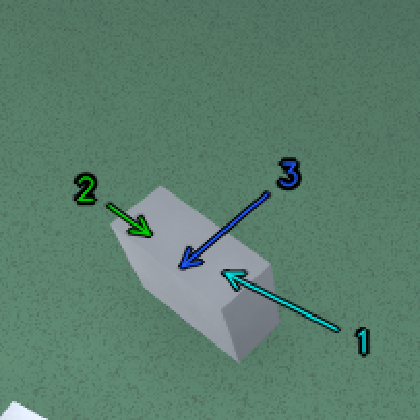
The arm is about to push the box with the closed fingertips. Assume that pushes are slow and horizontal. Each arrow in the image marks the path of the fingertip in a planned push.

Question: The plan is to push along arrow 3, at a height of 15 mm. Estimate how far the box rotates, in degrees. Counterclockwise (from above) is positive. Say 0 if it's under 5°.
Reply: 47
